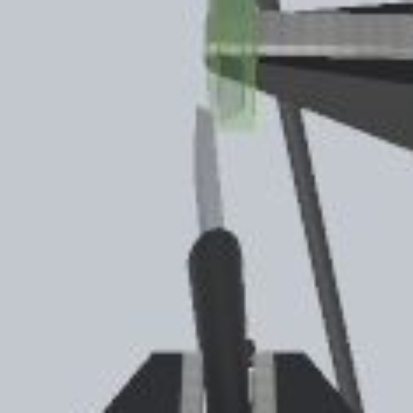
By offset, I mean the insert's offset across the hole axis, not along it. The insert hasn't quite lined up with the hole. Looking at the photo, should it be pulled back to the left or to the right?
It should be pulled back to the right.
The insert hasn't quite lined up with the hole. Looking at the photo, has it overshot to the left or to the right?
It has overshot to the left.
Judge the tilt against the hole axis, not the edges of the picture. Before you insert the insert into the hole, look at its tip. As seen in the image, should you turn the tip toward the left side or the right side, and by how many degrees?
The right side, 5 degrees
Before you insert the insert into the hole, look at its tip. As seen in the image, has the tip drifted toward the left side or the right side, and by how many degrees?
The left side, 5 degrees
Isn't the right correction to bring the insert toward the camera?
Yes
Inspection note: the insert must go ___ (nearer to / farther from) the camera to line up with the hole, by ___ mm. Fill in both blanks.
Nearer to, 2 mm
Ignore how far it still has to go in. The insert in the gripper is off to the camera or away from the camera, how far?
Away from the camera, 2 mm.
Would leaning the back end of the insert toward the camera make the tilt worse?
No
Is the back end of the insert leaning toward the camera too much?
No
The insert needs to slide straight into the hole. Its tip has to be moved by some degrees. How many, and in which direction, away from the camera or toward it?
3 degrees, away from the camera.
